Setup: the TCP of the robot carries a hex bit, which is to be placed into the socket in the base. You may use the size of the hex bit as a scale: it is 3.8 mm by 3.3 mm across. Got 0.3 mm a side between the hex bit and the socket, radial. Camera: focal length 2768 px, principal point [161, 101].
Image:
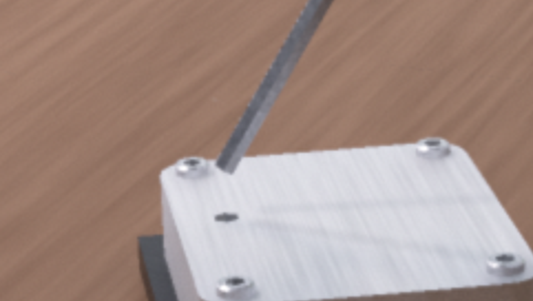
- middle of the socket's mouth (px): [226, 217]
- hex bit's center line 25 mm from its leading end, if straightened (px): [216, 20]
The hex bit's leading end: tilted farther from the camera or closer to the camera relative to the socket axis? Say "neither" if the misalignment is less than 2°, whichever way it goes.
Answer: closer
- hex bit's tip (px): [223, 169]
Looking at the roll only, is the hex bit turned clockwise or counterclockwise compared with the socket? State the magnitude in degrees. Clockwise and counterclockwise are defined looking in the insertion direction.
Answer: Hard to tell from this view: somewhere between 31° clockwise and 12° counterclockwise. A closer look or another angle would help.
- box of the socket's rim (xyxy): [213, 212, 238, 222]
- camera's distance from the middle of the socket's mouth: 44.5 cm
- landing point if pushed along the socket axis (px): [225, 211]
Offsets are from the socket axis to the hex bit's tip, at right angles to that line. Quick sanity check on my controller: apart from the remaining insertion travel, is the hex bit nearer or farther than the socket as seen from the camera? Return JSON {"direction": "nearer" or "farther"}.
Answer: {"direction": "farther"}
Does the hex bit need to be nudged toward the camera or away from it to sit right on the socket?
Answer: Toward it
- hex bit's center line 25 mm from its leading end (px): [300, 36]
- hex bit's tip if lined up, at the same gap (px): [224, 175]
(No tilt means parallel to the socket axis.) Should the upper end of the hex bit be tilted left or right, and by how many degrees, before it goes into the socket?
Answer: Left, 32 degrees
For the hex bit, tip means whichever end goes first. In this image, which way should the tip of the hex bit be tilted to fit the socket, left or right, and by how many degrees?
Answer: Right, 32 degrees
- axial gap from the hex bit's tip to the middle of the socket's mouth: 7 mm
